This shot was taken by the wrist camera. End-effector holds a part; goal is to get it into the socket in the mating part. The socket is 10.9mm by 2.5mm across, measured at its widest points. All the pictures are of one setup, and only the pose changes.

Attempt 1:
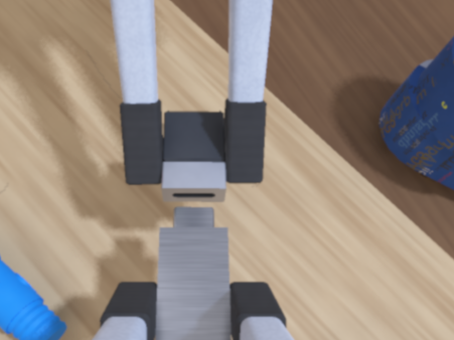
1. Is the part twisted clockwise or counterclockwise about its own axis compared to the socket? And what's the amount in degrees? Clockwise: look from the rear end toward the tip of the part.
0 degrees

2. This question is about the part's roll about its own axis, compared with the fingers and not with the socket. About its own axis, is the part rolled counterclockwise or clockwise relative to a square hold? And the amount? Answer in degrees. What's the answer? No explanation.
0 degrees

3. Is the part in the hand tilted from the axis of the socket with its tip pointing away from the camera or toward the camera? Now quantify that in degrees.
0 degrees
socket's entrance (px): [193, 195]
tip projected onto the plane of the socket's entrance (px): [193, 195]

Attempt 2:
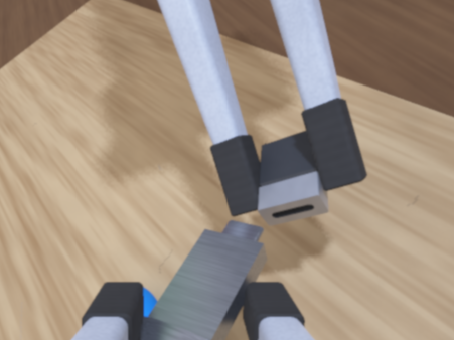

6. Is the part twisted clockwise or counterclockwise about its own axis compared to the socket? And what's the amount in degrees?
15 degrees clockwise

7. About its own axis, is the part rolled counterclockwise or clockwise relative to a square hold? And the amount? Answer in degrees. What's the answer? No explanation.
17 degrees counterclockwise

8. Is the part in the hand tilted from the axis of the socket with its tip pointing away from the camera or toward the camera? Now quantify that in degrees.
4 degrees away
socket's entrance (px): [292, 211]
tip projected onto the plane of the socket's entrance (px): [246, 218]

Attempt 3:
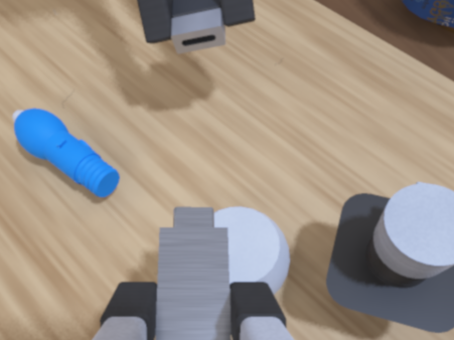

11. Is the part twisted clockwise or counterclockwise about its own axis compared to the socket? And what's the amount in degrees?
15 degrees clockwise

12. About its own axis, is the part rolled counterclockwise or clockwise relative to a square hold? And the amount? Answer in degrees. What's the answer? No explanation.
0 degrees

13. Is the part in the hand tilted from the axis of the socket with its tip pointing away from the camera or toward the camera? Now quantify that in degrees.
0 degrees
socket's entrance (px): [198, 40]
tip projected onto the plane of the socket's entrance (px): [195, 31]

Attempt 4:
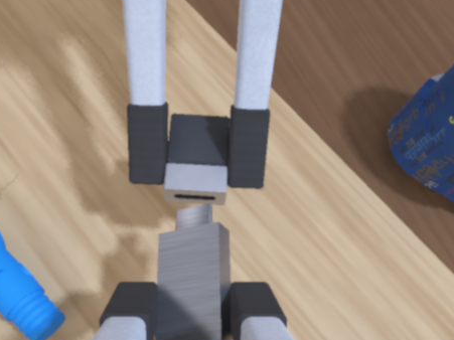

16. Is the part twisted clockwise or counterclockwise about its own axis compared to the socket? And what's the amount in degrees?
28 degrees counterclockwise

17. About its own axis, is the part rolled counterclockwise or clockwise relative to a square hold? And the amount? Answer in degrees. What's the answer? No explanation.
28 degrees counterclockwise

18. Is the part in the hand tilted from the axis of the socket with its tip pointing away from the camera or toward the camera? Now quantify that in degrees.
0 degrees
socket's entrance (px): [194, 197]
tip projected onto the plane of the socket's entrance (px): [194, 193]

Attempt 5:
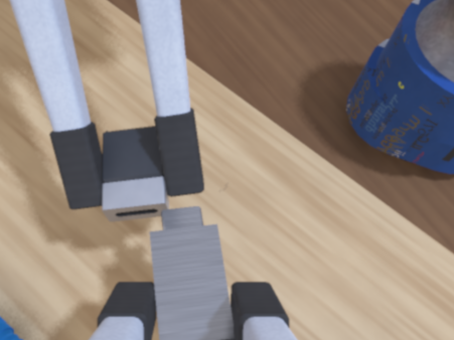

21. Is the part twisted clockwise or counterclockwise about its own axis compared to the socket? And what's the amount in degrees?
6 degrees clockwise

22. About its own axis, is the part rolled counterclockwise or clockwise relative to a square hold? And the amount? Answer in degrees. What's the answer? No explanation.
0 degrees

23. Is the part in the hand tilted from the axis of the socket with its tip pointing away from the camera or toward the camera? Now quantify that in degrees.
1 degree away
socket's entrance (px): [136, 212]
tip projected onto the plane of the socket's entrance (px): [180, 206]

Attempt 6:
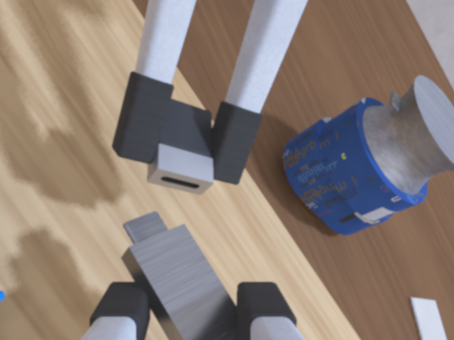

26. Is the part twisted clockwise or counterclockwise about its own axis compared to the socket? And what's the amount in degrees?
0 degrees

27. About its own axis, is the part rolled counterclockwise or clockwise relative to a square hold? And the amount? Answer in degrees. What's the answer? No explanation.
30 degrees clockwise

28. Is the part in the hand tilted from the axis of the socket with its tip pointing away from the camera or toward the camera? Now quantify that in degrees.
7 degrees toward
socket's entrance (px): [180, 182]
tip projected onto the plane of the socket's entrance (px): [141, 174]

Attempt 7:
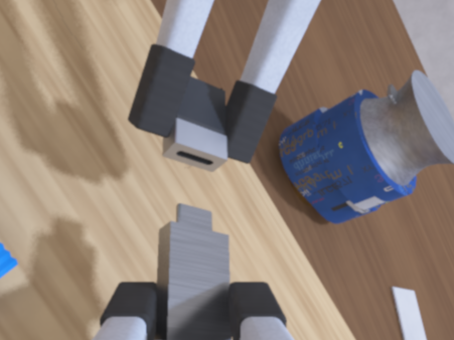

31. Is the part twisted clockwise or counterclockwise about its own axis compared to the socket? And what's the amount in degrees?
0 degrees

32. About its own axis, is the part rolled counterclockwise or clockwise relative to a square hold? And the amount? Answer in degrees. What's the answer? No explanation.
31 degrees clockwise

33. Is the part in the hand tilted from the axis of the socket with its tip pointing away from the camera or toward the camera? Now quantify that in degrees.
0 degrees
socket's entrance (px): [195, 158]
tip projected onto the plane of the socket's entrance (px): [194, 158]
